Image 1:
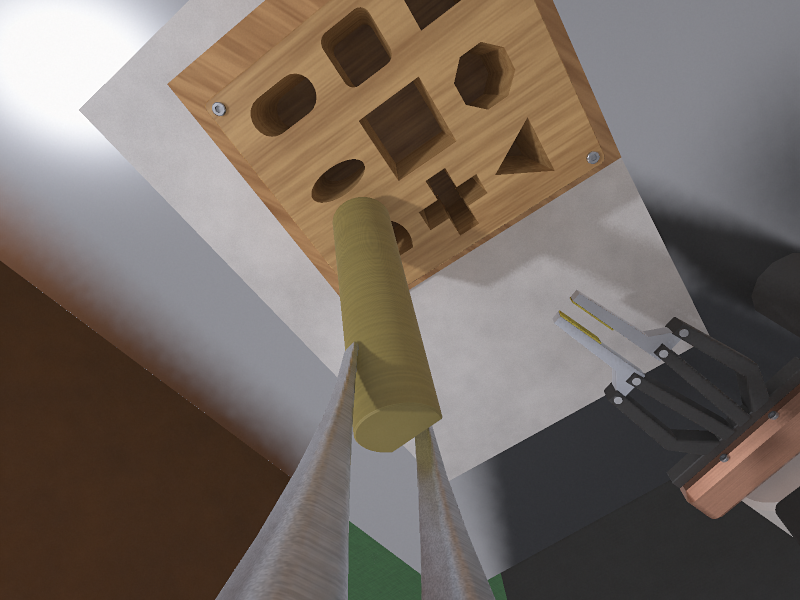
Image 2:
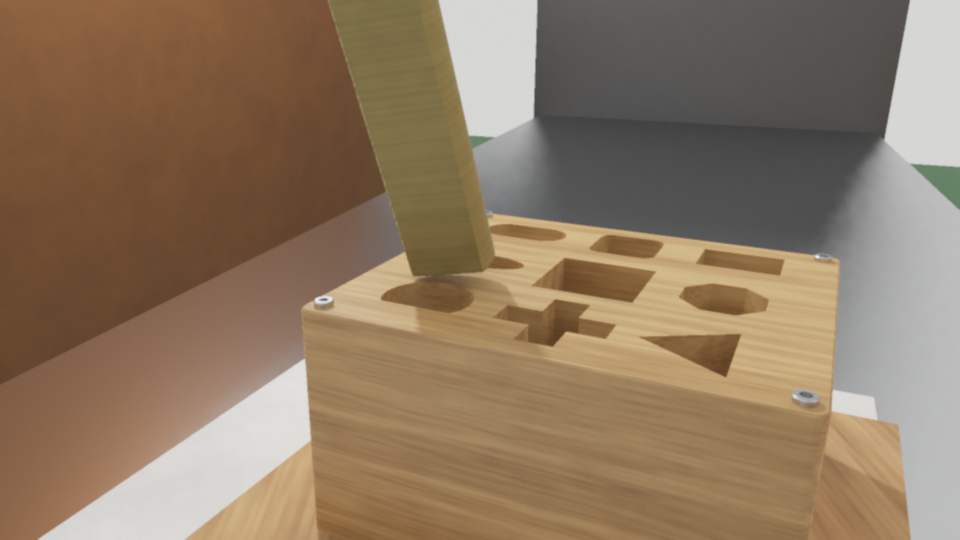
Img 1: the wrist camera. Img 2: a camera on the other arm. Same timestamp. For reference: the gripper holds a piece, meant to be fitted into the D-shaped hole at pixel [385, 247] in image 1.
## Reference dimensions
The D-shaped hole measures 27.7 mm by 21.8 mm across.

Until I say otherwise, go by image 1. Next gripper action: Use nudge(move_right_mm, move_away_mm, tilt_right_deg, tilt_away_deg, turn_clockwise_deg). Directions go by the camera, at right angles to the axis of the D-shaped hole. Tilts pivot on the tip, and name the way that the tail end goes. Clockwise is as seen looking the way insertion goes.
nudge(12.4, 13.9, -9, -18, 14)
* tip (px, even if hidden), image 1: (361, 221)
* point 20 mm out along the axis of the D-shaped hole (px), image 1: (385, 260)
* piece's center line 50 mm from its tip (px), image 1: (374, 292)
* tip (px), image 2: (453, 260)
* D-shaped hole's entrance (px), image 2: (427, 297)
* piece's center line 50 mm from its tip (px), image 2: (414, 115)
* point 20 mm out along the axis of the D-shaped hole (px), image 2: (426, 233)
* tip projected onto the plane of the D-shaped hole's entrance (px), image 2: (453, 278)
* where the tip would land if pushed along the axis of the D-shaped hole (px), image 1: (362, 218)
